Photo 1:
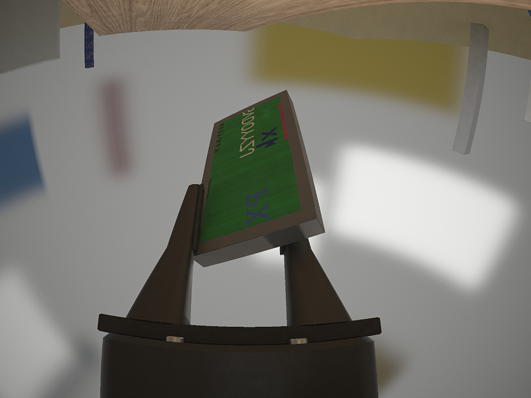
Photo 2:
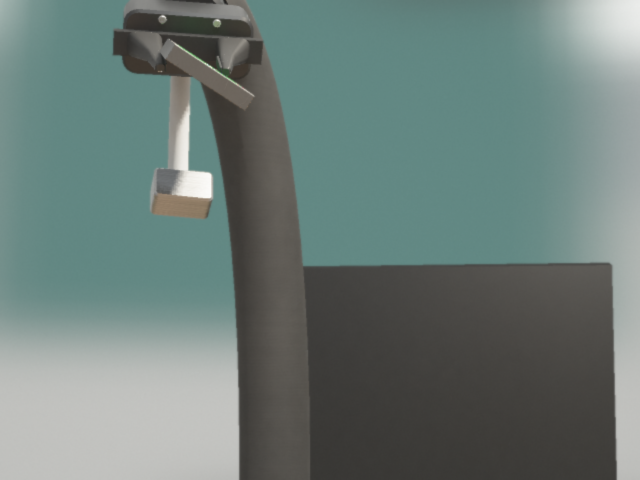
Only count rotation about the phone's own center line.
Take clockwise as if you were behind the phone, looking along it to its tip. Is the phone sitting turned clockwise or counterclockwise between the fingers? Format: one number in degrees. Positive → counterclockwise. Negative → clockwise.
30
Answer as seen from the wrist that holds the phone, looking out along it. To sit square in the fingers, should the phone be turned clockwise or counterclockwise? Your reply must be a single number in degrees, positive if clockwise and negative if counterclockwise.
30
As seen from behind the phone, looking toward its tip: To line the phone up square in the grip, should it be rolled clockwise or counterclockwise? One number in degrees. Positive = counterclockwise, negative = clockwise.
-30
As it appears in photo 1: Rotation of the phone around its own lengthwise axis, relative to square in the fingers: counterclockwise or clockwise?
Counterclockwise
